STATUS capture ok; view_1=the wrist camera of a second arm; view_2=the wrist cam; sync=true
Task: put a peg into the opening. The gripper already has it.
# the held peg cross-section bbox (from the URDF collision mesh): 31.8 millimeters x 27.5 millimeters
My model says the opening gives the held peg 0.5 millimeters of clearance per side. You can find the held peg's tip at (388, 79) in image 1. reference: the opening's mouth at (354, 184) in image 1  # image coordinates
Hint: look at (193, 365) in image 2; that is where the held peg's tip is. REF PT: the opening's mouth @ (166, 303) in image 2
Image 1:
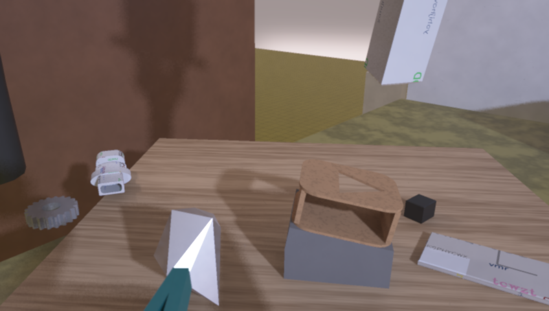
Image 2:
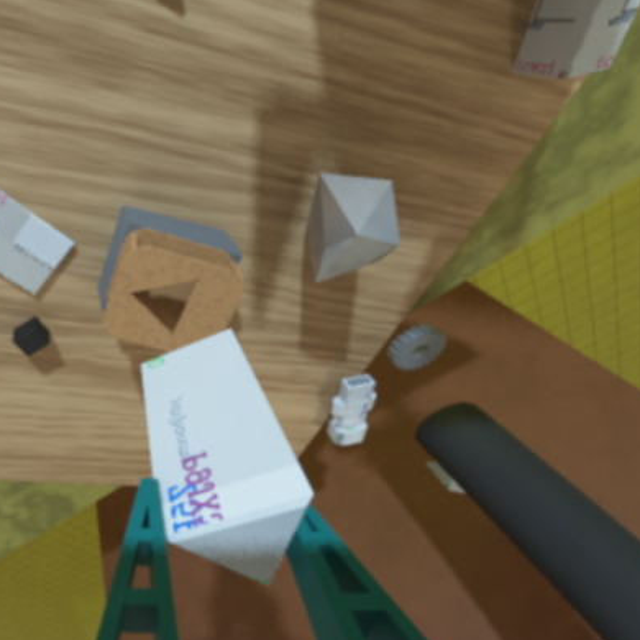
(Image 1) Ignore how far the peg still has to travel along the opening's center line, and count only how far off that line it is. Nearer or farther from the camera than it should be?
nearer
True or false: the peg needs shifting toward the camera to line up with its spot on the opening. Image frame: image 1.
False
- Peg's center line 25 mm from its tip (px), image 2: (207, 411)
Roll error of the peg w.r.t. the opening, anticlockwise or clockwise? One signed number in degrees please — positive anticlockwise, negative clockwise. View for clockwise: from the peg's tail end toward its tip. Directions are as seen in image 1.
12
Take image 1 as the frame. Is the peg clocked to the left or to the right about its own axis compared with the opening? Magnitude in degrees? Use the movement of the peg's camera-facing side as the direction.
12° right
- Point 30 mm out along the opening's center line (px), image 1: (367, 138)
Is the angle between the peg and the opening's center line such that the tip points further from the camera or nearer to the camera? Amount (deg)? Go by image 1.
5° further
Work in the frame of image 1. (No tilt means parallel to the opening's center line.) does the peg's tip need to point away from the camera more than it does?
no
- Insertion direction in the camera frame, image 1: [-0.18, 0.91, 0.37]
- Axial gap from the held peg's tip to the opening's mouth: 6.8 cm
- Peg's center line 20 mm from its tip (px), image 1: (398, 40)
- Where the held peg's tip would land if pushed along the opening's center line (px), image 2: (177, 279)
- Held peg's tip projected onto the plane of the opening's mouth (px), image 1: (355, 194)
